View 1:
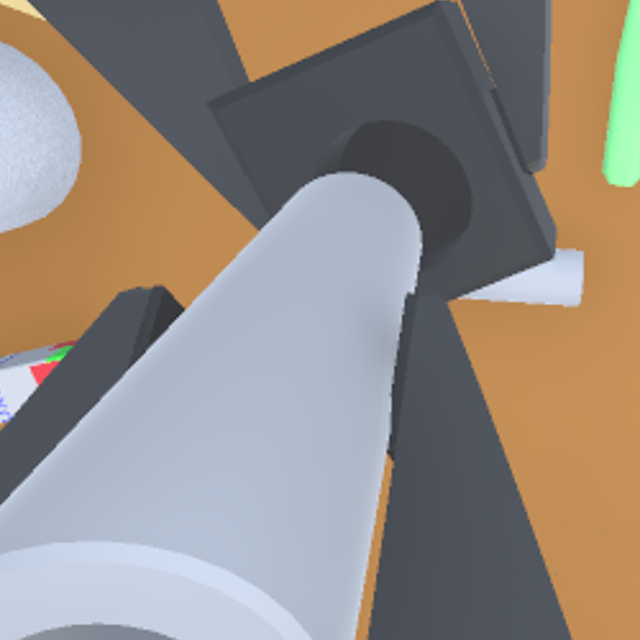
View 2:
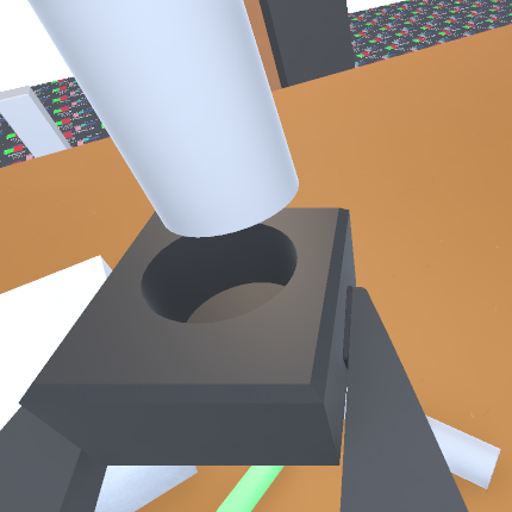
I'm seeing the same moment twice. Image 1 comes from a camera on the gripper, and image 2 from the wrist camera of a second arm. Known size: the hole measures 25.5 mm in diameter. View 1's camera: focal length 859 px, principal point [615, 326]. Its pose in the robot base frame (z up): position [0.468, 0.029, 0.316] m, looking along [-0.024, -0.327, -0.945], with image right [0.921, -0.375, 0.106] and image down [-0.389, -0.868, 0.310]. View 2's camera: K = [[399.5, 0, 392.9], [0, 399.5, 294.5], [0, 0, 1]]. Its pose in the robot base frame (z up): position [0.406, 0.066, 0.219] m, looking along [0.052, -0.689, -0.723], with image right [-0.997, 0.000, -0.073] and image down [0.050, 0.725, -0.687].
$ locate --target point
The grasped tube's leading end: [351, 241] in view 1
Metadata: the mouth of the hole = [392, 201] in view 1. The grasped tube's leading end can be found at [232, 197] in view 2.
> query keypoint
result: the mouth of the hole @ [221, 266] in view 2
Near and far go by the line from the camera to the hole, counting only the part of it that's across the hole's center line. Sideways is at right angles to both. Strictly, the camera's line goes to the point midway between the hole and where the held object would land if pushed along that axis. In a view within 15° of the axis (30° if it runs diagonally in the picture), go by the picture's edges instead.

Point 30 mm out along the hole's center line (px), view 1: [345, 248]
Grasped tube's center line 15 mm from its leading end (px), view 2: [185, 91]
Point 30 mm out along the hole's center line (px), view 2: [142, 75]
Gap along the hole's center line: 12 mm
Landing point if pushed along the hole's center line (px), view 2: [253, 259]
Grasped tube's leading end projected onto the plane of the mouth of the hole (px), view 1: [370, 222]

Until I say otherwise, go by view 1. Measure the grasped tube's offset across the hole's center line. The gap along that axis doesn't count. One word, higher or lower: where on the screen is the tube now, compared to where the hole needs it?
lower

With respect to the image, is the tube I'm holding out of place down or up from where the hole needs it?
down

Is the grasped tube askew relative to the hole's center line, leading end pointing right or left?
Left

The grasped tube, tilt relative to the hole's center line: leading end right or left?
Left

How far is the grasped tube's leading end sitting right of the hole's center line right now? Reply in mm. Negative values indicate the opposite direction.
-4

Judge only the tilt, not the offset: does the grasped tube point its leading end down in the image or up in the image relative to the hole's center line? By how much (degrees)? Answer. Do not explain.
0.2° down

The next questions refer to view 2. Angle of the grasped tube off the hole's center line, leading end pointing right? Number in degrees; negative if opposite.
+4.9

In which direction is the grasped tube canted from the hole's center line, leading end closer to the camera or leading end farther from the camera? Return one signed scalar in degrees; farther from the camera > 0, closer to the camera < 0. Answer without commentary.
-5.4

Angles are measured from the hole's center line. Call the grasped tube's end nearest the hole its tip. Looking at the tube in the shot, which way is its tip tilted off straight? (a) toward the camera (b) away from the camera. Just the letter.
a
